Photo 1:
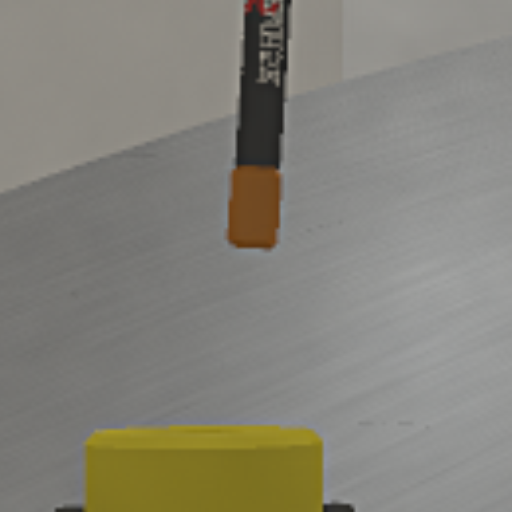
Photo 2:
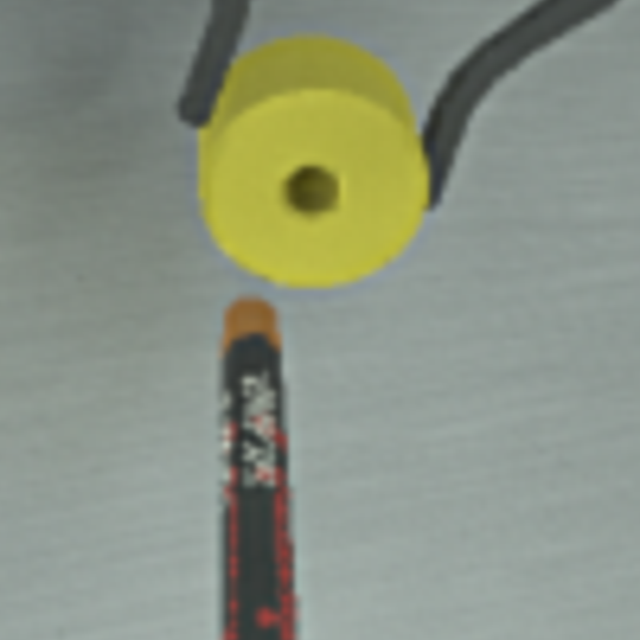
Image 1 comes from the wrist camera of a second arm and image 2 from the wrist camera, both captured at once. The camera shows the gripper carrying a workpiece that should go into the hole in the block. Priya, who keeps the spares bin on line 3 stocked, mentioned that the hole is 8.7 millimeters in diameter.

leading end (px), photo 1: (251, 248)
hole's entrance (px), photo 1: (208, 430)
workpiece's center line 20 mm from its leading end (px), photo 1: (260, 121)
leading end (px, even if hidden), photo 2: (250, 319)
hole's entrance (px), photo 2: (312, 193)
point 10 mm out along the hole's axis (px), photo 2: (315, 225)
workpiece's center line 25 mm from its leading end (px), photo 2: (252, 397)
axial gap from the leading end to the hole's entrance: 28.1 mm
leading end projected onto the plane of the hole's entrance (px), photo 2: (245, 220)
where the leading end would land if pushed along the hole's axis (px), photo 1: (254, 427)

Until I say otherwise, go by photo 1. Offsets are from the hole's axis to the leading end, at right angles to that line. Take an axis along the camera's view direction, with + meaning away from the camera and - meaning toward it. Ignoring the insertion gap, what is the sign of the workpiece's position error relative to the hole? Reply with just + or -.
+

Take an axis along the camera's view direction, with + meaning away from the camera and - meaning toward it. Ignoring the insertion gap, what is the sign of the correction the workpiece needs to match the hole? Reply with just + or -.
-

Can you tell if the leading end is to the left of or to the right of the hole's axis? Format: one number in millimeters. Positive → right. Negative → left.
+7.0

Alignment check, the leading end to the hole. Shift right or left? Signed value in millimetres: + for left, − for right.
+7.0

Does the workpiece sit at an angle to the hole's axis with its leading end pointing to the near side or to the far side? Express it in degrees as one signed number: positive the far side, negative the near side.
+8

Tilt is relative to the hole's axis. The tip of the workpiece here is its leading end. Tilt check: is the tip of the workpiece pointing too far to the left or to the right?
left

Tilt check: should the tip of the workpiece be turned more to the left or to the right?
right

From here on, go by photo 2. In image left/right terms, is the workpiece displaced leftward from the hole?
Yes

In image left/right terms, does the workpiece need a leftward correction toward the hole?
No
